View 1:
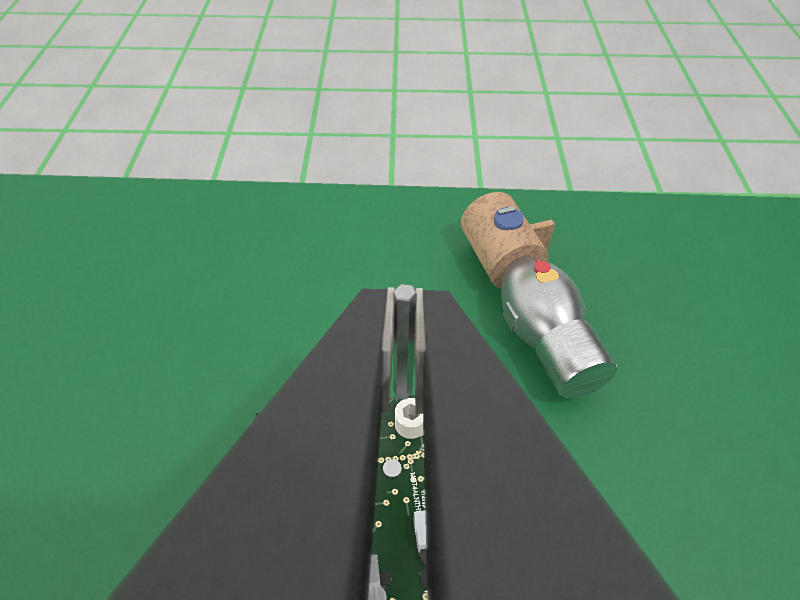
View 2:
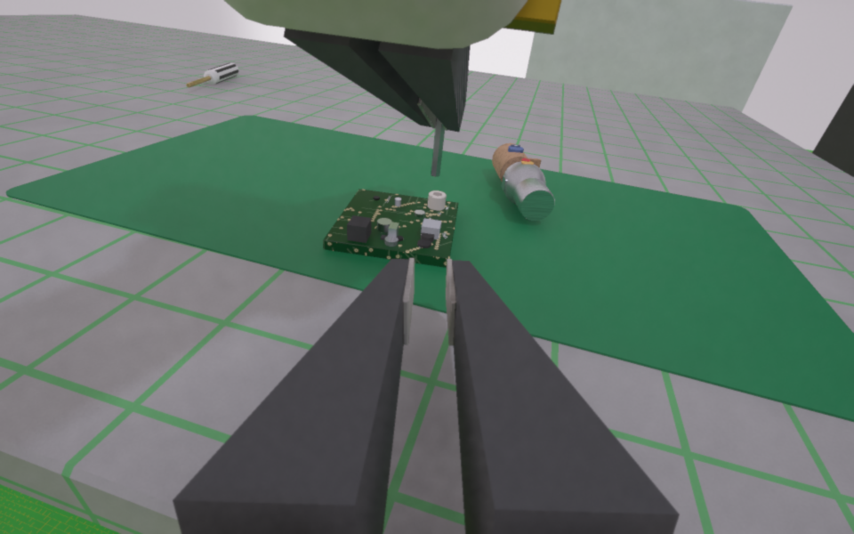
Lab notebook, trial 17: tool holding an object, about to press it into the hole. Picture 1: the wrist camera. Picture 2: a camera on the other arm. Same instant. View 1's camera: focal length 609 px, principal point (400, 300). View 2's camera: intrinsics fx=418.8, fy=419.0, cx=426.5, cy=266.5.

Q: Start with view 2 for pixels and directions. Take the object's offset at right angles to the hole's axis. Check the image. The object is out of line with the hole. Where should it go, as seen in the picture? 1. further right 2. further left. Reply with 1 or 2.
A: 1

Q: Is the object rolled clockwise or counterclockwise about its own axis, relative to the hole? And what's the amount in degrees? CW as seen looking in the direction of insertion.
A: Counterclockwise, 13°

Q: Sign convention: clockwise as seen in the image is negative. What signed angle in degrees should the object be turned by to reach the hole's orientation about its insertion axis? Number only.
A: -13

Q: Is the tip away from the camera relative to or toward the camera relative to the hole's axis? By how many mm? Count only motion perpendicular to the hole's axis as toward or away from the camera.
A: Away, 1.0 mm

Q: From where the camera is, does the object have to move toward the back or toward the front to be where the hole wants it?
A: front

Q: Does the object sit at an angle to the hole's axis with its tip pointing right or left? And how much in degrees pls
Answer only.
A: 0°
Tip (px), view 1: (402, 392)
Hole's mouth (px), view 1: (411, 411)
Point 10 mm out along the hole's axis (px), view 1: (412, 395)
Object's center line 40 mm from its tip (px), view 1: (404, 307)
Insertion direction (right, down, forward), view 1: [-0.01, 0.64, 0.77]
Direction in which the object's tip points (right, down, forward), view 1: [-0.01, 0.64, 0.77]
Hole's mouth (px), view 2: (437, 194)
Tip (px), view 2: (435, 175)
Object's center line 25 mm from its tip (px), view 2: (439, 131)
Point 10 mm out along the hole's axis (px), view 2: (439, 177)
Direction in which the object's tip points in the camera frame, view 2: [-0.09, 0.83, 0.54]
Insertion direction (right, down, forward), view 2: [-0.09, 0.83, 0.54]
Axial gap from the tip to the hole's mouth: 10.9 mm
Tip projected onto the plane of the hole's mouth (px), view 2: (433, 192)
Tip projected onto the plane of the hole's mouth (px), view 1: (402, 410)
